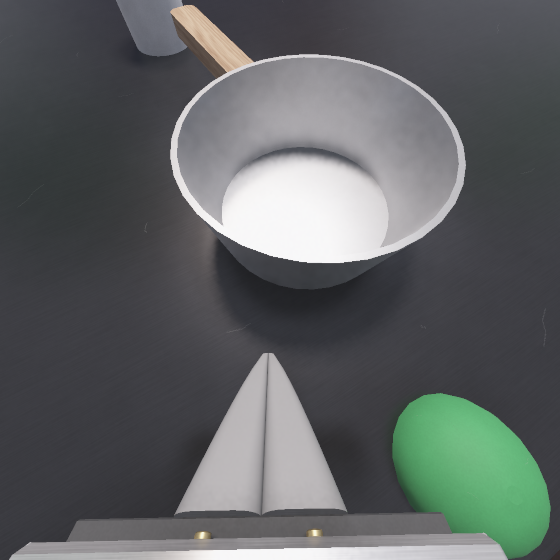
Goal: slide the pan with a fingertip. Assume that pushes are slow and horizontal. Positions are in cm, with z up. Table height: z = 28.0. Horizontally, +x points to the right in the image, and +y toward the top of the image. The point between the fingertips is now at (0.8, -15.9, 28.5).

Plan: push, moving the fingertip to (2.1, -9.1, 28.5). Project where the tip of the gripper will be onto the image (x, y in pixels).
(288, 258)

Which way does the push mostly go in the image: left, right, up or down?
up

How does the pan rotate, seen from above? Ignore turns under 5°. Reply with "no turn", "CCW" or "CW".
no turn
